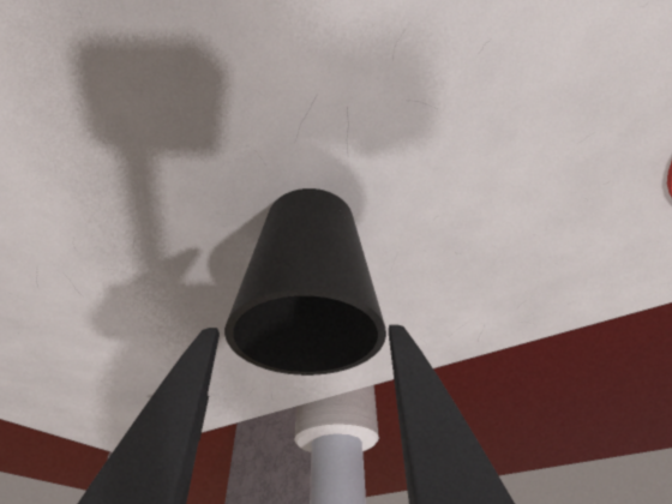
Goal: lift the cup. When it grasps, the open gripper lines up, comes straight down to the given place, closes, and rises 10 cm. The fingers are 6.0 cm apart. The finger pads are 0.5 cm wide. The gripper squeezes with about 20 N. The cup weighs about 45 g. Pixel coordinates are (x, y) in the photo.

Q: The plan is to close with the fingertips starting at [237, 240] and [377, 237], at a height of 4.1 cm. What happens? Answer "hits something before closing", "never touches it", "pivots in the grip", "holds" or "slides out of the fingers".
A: slides out of the fingers
